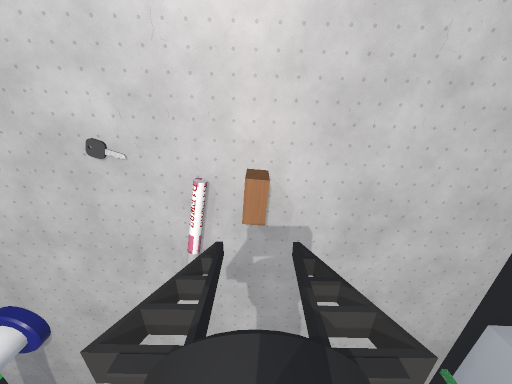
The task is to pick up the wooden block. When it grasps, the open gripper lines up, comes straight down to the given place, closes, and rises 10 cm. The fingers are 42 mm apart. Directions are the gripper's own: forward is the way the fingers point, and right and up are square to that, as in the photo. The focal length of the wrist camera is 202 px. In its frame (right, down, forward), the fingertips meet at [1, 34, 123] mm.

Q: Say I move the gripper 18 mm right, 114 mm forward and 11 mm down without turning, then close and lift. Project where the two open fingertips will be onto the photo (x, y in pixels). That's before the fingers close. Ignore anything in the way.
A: [255, 193] and [292, 193]

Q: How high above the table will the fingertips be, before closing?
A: 12 mm

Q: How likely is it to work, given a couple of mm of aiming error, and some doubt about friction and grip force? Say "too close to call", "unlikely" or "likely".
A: unlikely
